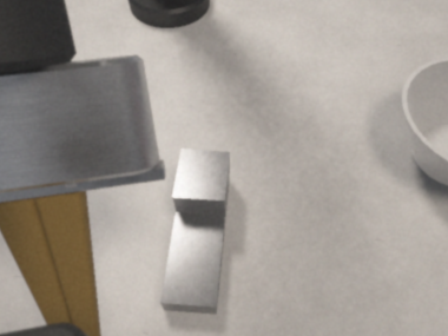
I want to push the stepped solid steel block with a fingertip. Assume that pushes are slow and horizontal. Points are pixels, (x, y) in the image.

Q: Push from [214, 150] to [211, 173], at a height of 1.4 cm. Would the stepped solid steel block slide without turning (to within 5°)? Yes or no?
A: Yes
